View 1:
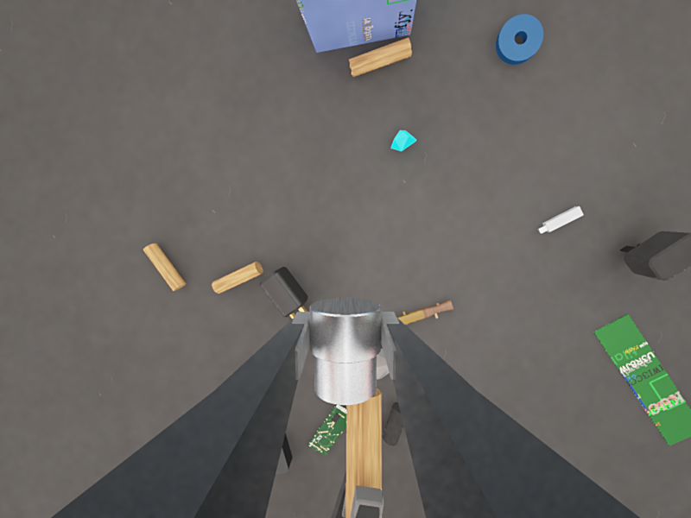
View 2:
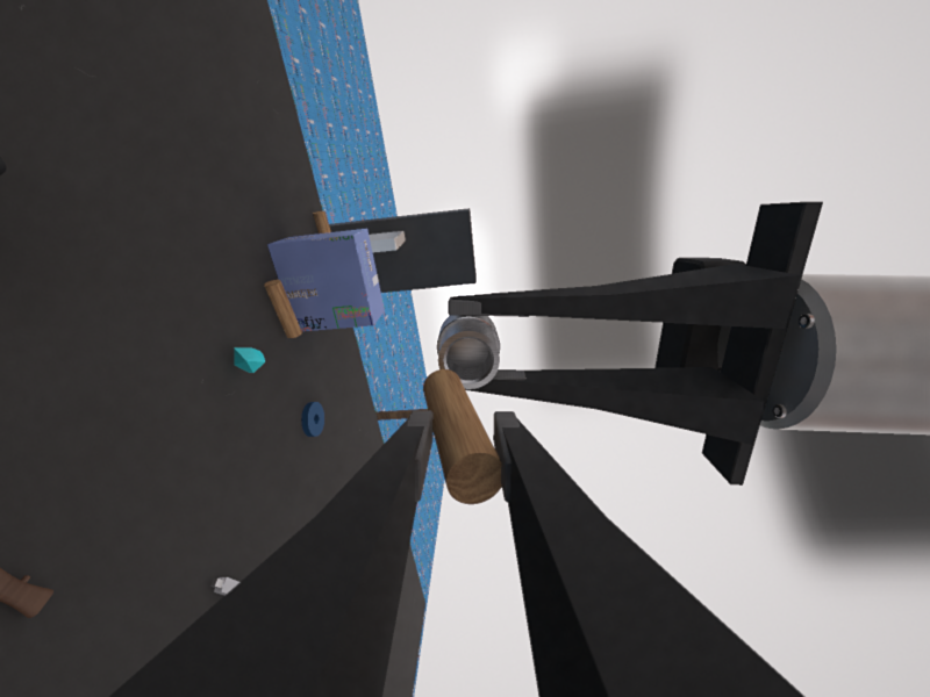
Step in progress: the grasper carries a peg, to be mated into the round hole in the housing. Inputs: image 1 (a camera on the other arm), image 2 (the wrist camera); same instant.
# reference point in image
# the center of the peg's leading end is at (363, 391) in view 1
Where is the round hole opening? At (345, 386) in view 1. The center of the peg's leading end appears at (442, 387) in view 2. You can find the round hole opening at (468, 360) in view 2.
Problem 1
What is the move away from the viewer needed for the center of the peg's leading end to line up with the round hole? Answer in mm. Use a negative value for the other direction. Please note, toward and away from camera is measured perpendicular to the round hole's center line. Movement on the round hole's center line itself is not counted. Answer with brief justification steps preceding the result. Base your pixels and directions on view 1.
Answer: View 1: tip at (363, 391), round hole at (345, 386)
View 2: tip at (442, 387), round hole at (468, 360)
Let g be the gap along the axis, d the offset away from view 1's camera, and s the offset to the right in view 1
s ≈ 7.1 mm
In view 1 it looks 1.8 mm out along the axis: 0.88 g - 0.48 d + 0.02 s = 1.8
In view 2 it looks -9.5 mm across the axis (right is positive): -1.0 d = -9.5
Solving: g = 7.1 mm, d = 9.5 mm
=> -9.5
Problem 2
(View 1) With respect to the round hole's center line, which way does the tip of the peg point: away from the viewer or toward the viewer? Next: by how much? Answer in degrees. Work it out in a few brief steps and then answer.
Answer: Tip at (363, 391)
30 mm back along its center line: (363, 472)
If it were straight, that would be at (363, 461)
The difference has a component of 12.2 px toward the viewer
At about 2.03 px/mm, that's 12.2 / 2.03 = 6.0 mm
Its back end leans asin(6.0 / 30) = 12° that way, so its tip points away from the viewer
=> away, 12°
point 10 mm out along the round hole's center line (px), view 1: (345, 412)
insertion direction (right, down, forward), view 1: [0.00, -1.00, -0.09]
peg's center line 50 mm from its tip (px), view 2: (473, 473)
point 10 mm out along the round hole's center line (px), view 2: (469, 370)
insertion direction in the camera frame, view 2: [0.00, -0.32, 0.95]
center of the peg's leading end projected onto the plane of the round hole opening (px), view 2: (443, 379)
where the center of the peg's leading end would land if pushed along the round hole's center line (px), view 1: (364, 374)
